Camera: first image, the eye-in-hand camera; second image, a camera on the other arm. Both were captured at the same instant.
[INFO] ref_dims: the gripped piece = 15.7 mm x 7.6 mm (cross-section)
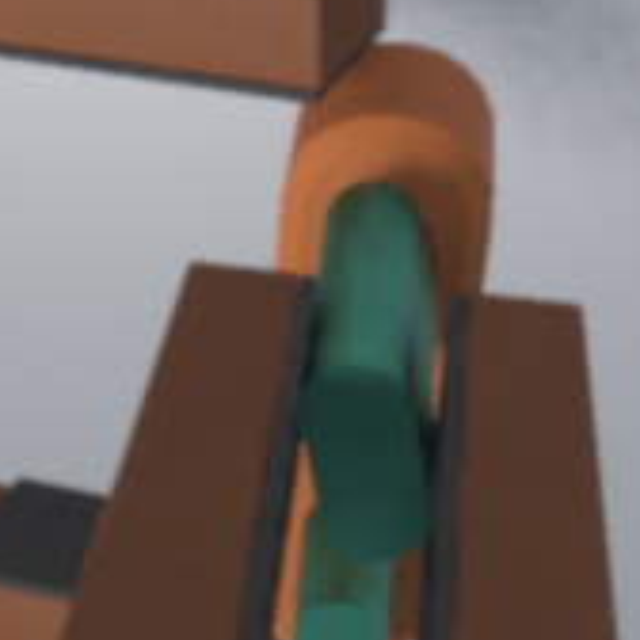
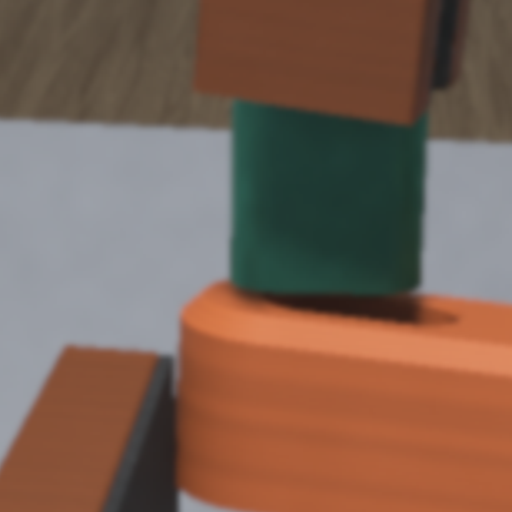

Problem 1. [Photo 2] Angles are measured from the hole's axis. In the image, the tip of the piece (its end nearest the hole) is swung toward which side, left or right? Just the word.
right

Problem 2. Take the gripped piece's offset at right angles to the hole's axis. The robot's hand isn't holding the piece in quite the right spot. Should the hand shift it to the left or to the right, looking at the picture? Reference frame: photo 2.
It should shift it to the right.
